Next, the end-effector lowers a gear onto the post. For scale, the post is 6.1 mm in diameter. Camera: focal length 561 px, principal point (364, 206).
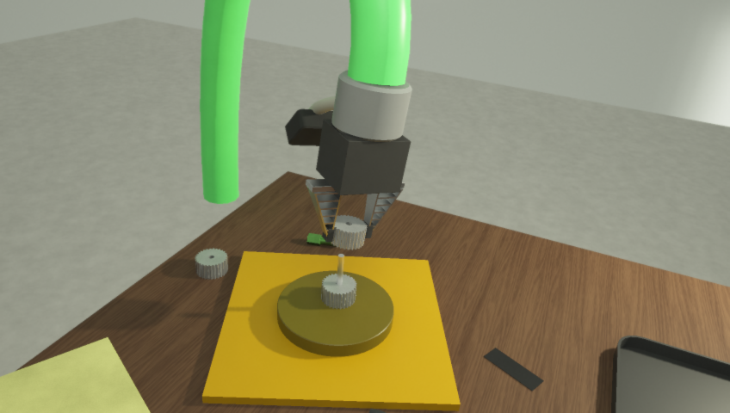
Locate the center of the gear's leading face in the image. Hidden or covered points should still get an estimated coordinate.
(345, 240)
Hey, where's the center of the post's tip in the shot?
(341, 255)
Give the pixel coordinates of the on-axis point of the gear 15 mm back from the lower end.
(348, 227)
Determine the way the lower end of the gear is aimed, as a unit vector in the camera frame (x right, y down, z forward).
[-0.17, 0.89, 0.43]
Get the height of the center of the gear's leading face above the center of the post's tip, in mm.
17.7 mm
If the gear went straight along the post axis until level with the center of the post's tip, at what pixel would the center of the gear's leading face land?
(344, 255)
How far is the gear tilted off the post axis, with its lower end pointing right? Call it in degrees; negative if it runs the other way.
-6
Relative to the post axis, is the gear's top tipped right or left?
right
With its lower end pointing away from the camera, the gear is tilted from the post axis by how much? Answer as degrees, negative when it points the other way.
-3
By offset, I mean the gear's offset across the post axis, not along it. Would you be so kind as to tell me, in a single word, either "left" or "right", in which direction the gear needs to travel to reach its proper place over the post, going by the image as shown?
left
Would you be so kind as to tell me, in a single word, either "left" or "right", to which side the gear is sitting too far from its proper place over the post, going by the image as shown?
right
